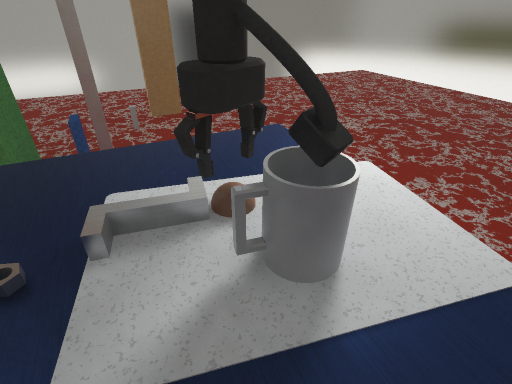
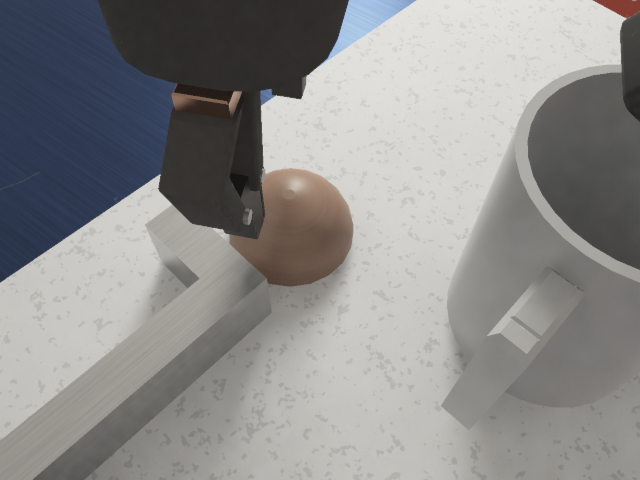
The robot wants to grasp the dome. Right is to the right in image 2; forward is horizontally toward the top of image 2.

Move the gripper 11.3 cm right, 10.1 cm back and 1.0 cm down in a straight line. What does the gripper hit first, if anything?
The mug
